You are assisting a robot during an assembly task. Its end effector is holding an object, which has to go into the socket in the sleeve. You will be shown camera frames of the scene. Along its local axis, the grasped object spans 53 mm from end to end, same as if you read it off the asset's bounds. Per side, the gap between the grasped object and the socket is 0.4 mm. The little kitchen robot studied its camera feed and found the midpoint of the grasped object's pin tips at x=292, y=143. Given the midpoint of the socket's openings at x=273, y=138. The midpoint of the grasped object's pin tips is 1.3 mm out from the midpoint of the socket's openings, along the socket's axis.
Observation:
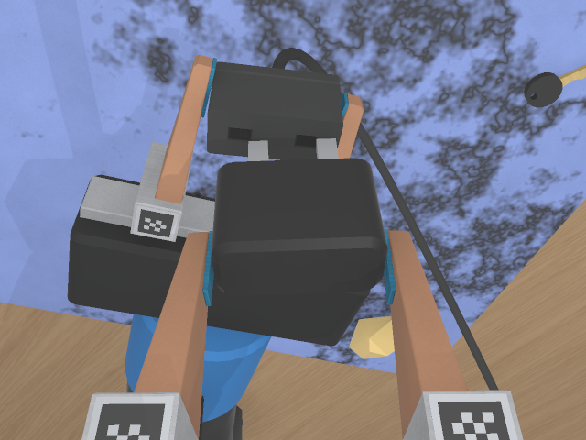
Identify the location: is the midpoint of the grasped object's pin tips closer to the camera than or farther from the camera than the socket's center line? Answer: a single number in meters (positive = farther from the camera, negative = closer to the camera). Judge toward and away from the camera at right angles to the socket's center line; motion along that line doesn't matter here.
0.001
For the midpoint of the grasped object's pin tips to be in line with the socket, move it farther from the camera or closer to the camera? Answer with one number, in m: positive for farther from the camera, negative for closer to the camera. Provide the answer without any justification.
-0.001
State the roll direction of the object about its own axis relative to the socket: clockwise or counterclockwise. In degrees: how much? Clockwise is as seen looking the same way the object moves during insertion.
counterclockwise, 8.0°
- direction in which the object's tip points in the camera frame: [-0.04, -0.73, 0.68]
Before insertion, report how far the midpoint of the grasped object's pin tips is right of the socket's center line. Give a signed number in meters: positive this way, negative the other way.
0.006
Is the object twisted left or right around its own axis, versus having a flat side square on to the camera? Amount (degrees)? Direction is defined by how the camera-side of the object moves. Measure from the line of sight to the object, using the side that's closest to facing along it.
right, 2.1°
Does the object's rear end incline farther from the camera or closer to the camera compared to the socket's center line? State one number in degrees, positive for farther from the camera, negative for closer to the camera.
-3.0
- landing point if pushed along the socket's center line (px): x=292, y=141
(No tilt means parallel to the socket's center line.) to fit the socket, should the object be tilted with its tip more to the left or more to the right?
right
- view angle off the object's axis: 39.5°
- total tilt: 3.8°
